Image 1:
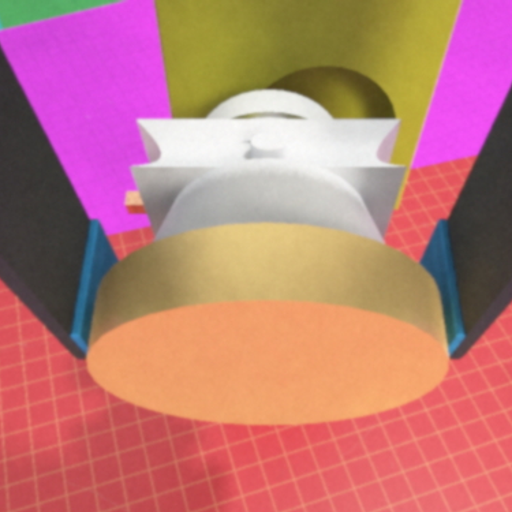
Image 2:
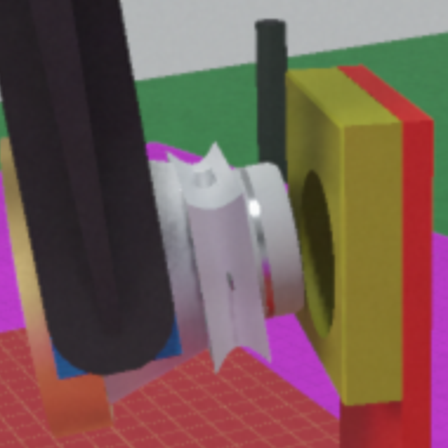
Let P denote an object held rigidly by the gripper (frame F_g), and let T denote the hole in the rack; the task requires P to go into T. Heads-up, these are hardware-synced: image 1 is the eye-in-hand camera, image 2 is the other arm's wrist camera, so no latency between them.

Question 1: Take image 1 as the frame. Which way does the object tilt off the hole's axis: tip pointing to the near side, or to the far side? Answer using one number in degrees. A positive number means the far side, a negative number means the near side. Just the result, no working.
-7
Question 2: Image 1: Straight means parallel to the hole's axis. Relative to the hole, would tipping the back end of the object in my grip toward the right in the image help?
Yes
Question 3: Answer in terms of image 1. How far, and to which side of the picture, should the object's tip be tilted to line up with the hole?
2° to the left
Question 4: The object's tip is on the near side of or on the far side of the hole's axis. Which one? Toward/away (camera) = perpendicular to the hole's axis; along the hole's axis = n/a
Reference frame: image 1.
near side
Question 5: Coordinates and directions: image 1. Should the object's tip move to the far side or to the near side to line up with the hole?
far side
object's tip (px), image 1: [269, 146]
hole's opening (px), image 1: [319, 137]
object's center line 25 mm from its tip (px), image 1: [269, 249]
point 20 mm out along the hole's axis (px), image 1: [326, 206]
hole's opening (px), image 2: [317, 253]
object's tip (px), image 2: [288, 236]
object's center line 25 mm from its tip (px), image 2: [162, 261]
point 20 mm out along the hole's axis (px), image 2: [212, 261]
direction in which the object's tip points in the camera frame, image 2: [0.97, -0.18, 0.15]
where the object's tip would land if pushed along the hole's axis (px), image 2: [306, 235]
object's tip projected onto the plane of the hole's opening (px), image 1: [269, 134]
